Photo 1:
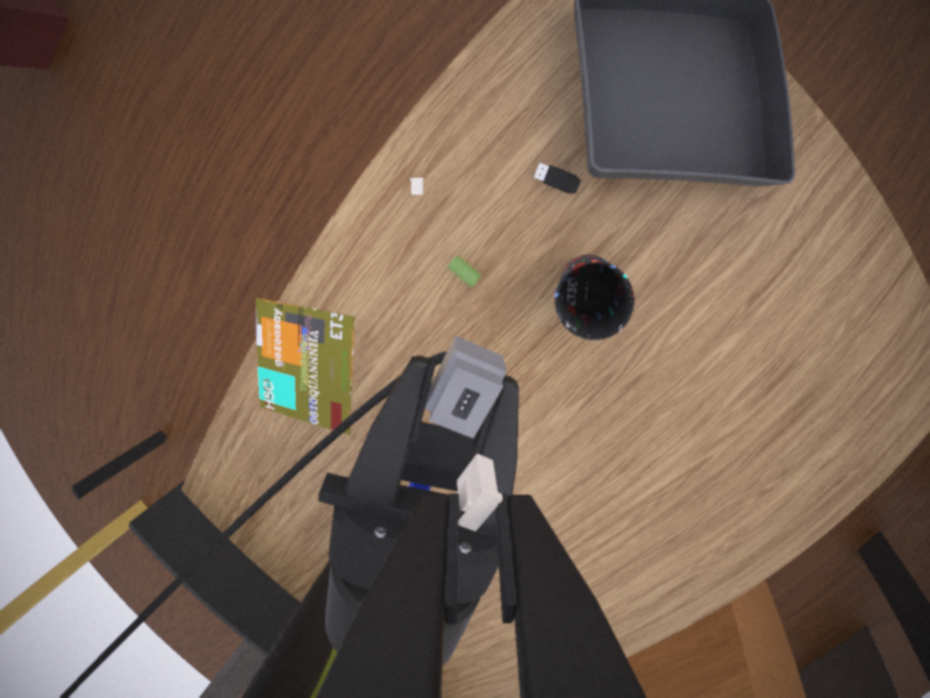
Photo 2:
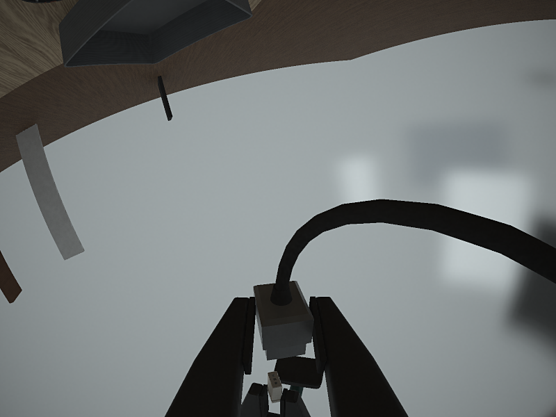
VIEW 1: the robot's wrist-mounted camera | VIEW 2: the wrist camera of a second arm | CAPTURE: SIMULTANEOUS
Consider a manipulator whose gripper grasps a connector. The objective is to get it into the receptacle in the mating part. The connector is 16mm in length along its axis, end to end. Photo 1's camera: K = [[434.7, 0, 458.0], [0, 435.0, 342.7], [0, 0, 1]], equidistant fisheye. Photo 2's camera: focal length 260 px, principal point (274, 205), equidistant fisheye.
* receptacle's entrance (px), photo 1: (465, 404)
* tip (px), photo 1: (474, 470)
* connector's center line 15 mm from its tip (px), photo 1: (478, 509)
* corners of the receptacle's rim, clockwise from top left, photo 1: (465, 387), (480, 393), (465, 420), (450, 414)
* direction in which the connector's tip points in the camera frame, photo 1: [-0.03, -0.38, 0.92]
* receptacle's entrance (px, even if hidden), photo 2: (280, 339)
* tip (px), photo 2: (274, 379)
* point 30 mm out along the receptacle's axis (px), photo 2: (280, 375)
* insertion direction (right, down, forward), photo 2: [-0.01, -0.94, -0.33]
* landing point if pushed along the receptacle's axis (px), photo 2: (274, 343)
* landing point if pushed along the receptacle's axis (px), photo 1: (472, 413)

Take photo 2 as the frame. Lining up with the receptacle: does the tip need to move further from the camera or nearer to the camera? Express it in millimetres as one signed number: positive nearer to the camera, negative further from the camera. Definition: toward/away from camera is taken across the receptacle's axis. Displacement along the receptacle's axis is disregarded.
-3

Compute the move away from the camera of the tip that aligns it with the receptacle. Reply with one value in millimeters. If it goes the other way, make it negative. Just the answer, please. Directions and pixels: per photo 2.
3

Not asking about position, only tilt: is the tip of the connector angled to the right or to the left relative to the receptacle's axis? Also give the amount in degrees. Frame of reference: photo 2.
right, 2°

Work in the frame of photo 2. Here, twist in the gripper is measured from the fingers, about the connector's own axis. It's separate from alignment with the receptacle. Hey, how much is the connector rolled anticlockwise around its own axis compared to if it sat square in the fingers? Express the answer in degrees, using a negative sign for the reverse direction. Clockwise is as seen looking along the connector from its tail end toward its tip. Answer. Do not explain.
-30

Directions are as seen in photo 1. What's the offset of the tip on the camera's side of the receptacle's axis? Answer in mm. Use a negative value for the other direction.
-3

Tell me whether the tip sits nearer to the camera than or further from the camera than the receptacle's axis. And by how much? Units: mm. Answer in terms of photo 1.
further, 3 mm
